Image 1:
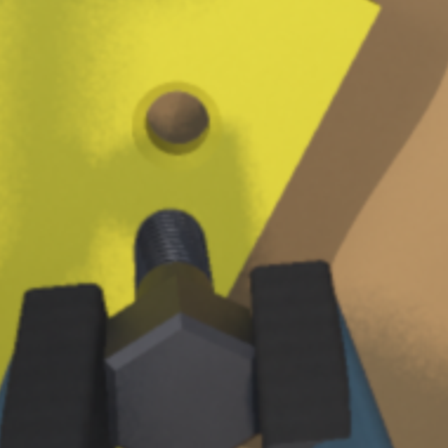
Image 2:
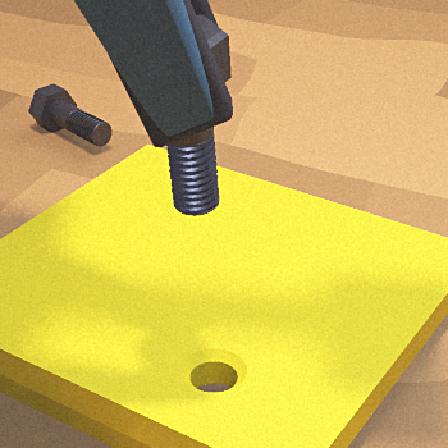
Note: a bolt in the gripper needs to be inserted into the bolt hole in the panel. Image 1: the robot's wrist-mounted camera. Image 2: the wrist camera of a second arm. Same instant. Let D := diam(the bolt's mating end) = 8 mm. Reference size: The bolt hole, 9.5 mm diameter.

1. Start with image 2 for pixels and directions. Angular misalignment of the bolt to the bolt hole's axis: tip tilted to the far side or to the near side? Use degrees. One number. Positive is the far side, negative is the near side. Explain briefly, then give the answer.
If it were straight, the bolt would be seen about 60° from end-on
It's seen about 56° from end-on
Its rear end leans 60 - 56 = 4° to the near side, so its tip points to the far side
Answer: 4
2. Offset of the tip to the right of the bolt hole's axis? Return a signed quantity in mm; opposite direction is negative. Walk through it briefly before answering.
Tip at (196, 203), bolt hole at (213, 369)
Gap along the axis ≈ 37.3 mm
Pushed straight in, it lands at (200, 370)
Its miss has a component of 13.2 px left
Scale that way ≈ 5.12 px/mm
Offset = 13.2 / 5.12 = 2.6 mm
Answer: -2.6
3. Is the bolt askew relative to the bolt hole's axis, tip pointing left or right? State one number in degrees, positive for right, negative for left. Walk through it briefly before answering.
Tip at (196, 203)
10 mm back along its center line: (191, 151)
If it were straight, that would be at (195, 149)
The difference has a component of 4.1 px left
At about 6.2 px/mm, that's 4.1 / 6.2 = 0.7 mm
Its rear end leans asin(0.7 / 10) = 4° that way, so its tip points right
Answer: 4
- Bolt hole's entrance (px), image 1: (177, 126)
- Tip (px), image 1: (169, 241)
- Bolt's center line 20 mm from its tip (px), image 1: (178, 337)
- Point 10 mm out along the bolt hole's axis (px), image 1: (174, 146)
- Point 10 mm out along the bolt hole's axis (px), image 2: (213, 329)
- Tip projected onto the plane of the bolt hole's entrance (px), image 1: (180, 144)
